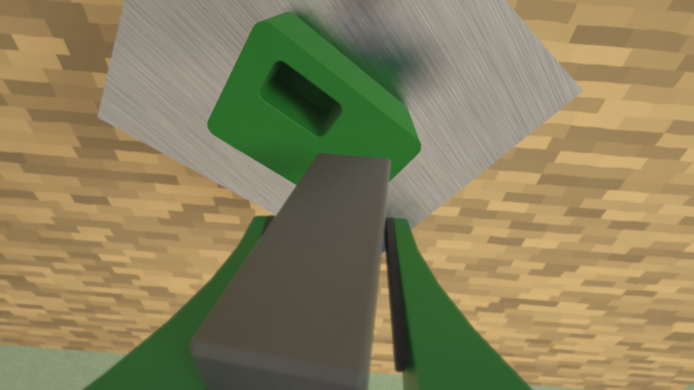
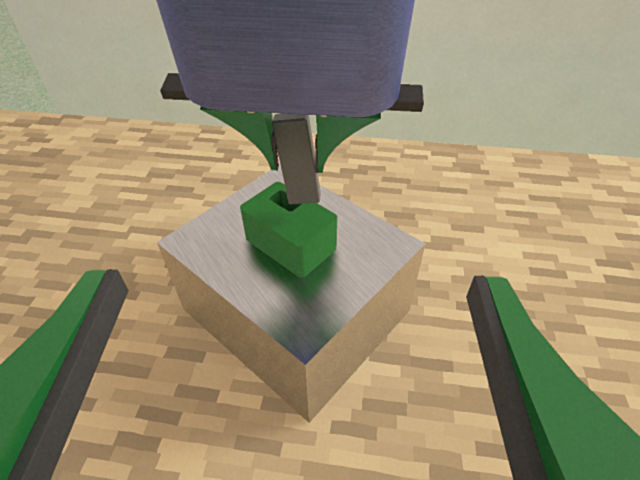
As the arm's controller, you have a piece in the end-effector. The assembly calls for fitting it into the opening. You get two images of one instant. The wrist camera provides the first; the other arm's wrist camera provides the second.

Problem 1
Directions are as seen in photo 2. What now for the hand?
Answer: Swing the piece's back end 6° to the right and 7° nearer to the camera, pivoting on its tip. Twist it 37° clockwise, as seen from its back end. Shift the piece 13 mm to the left and 17 mm further from the camera. Then slide it straight in.
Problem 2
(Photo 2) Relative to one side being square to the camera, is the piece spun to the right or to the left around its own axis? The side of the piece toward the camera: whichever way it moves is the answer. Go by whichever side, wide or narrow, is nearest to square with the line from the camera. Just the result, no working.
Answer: left
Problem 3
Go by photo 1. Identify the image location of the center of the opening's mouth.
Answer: (300, 101)
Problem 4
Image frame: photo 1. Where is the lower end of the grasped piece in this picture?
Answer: (353, 171)
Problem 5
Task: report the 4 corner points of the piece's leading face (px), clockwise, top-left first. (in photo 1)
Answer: (321, 155), (387, 160), (384, 187), (322, 181)
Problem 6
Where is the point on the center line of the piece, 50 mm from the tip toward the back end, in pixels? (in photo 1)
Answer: (292, 343)
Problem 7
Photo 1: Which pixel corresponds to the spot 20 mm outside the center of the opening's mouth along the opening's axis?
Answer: (285, 130)
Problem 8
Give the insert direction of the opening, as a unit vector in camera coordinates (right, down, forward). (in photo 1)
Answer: [0.04, -0.59, 0.81]
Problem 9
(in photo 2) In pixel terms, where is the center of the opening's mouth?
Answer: (285, 200)
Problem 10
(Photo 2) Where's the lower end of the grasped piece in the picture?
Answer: (305, 199)
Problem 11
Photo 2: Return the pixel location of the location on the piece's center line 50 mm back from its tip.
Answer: (291, 125)
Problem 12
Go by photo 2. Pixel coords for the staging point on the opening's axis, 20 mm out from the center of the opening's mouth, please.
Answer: (283, 176)
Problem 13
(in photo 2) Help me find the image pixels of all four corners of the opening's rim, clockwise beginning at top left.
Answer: (267, 197), (280, 189), (303, 202), (290, 212)
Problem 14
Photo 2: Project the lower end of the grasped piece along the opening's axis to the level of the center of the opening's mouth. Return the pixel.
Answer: (305, 215)
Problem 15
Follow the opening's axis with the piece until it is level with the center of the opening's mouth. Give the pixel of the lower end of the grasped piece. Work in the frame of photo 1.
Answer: (354, 148)
